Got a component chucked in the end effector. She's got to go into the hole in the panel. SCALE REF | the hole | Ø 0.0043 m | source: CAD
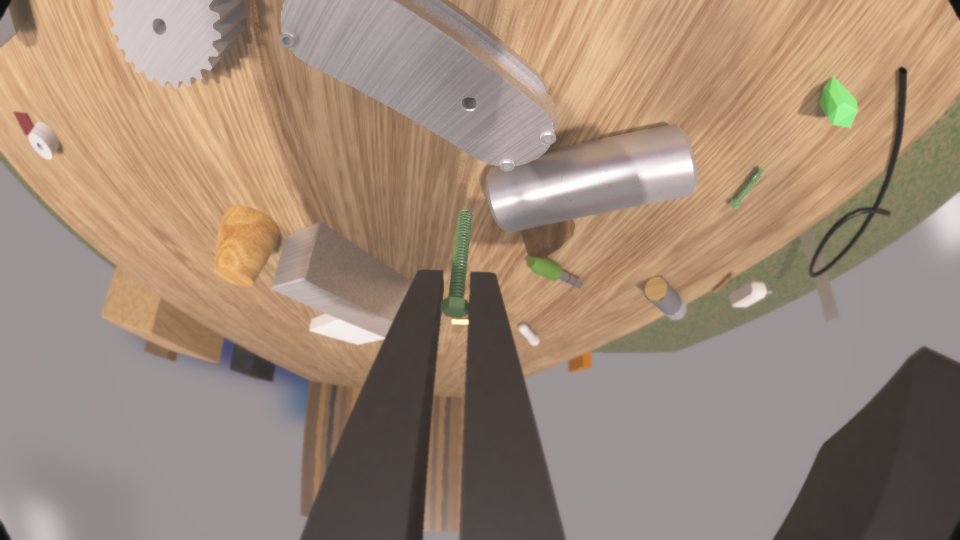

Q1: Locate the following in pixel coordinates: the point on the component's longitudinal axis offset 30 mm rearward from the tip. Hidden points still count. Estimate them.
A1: (454, 312)
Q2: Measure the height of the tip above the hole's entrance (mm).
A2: 24 mm
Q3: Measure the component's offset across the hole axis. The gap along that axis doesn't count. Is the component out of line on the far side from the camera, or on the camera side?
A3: On the far side from the camera, 20 mm.
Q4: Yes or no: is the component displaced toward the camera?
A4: No
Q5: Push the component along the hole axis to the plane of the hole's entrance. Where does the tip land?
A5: (469, 153)
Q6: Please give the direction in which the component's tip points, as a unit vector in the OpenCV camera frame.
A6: [0.07, -0.86, 0.50]
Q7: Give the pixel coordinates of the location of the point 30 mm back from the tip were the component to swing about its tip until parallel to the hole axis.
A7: (460, 316)
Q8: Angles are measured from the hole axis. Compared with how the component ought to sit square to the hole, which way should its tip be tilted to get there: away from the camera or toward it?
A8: Toward it
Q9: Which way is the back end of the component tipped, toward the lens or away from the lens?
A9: Toward the lens
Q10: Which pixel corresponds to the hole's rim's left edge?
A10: (461, 103)
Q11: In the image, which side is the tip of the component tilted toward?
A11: Right
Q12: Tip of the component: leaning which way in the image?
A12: Right
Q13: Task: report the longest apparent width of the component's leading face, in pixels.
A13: 14 px
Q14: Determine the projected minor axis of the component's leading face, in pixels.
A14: 9 px
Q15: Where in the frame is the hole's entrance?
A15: (469, 104)
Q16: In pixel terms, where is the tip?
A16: (465, 213)
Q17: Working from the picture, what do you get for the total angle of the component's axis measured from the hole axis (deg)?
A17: 5°
